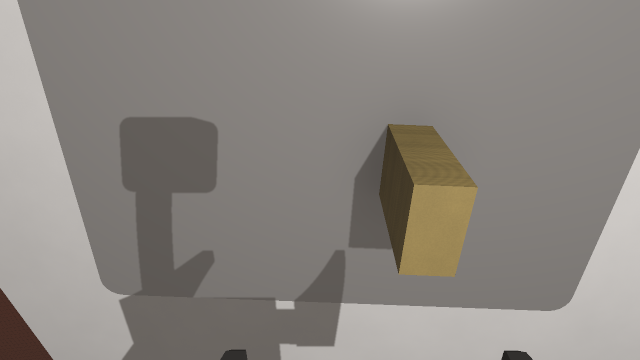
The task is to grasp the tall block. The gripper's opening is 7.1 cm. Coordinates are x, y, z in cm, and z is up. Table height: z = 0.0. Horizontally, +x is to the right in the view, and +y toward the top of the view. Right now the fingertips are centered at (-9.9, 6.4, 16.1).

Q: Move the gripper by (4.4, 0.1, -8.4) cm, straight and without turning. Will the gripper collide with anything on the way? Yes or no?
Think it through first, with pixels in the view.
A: Path of the gripper's tip: (373, 358) to (448, 203)
Height above the table: 16.1 cm to 7.7 cm
Nothing is in the way.
Answer: No
